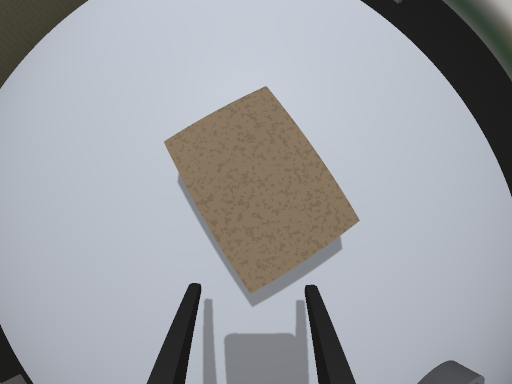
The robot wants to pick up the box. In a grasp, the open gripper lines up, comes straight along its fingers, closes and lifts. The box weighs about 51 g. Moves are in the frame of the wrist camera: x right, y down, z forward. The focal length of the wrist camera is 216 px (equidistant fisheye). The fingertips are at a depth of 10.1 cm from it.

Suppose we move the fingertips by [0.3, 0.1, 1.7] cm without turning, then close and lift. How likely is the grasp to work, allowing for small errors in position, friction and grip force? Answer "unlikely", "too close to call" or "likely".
unlikely

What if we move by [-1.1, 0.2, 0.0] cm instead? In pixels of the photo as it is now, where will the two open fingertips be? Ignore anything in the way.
[180, 286] and [283, 291]

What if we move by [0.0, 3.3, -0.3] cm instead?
[205, 338] and [301, 339]

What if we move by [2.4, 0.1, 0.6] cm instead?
[249, 285] and [344, 281]

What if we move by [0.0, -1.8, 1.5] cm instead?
[205, 246] and [300, 247]
